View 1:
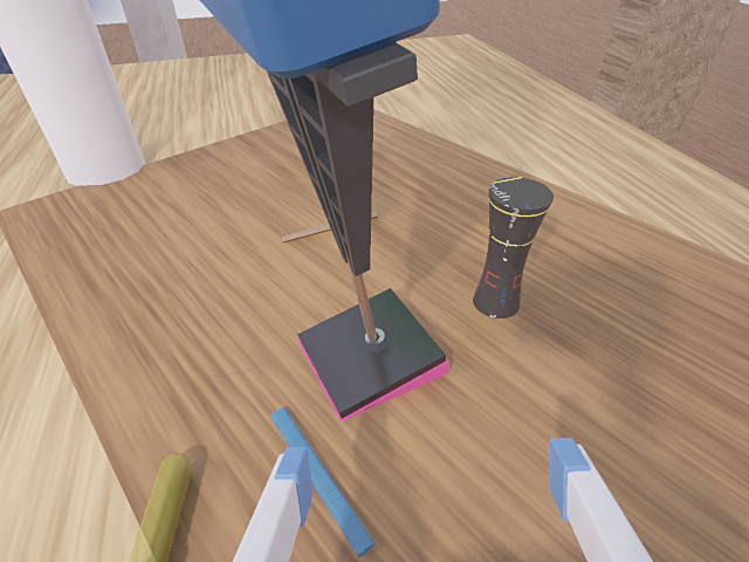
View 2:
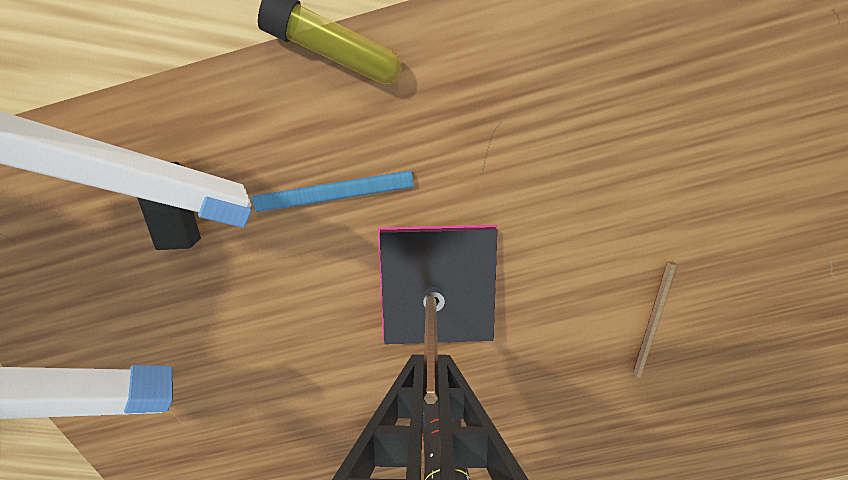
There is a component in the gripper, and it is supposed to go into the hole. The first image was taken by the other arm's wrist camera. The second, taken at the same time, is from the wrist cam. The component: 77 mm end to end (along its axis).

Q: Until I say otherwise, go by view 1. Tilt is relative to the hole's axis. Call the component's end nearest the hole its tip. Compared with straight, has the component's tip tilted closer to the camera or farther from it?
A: Farther from the camera.
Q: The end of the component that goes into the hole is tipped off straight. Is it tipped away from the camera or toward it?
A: away
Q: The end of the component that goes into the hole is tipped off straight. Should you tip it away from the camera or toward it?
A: toward
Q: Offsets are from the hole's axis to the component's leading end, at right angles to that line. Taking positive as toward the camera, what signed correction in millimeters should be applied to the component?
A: -2.0 mm
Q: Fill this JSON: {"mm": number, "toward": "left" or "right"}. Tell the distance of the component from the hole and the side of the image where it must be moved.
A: {"mm": 1.3, "toward": "right"}
